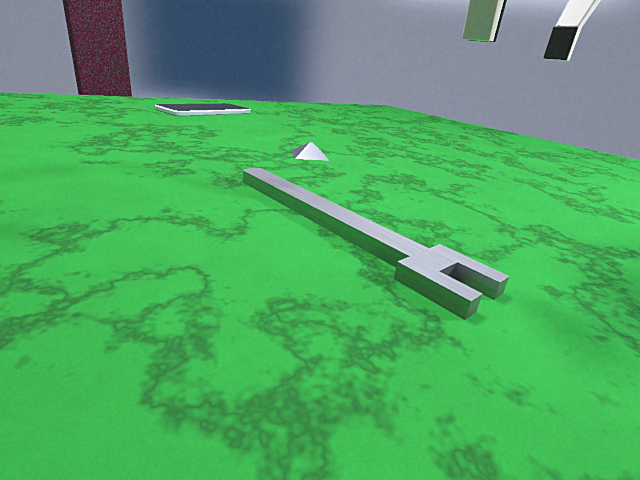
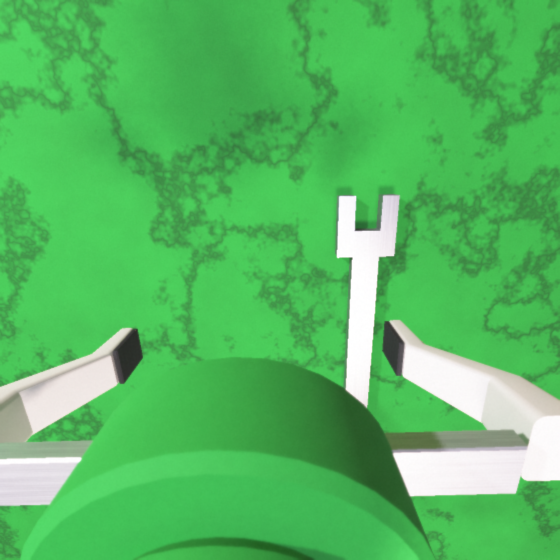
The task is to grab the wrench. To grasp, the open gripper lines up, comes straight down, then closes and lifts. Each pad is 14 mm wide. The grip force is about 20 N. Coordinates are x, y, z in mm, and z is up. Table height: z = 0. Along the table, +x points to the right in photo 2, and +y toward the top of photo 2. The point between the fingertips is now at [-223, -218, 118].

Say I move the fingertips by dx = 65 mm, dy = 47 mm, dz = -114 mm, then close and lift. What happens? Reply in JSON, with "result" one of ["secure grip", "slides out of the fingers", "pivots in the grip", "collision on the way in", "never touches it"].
{"result": "pivots in the grip"}

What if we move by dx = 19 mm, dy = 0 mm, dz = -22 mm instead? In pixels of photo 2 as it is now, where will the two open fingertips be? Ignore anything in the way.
[198, 320] and [408, 314]

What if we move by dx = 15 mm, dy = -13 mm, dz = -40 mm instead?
[201, 327] and [386, 322]

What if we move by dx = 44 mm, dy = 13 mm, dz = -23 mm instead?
[249, 294] and [464, 288]

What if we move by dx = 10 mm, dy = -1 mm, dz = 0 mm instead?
[164, 344] and [406, 337]

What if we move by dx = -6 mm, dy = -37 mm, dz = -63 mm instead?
[179, 345] and [338, 340]

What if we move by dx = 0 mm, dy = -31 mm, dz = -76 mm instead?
[192, 327] and [344, 322]

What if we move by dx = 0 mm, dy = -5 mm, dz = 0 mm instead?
[142, 354] and [381, 347]
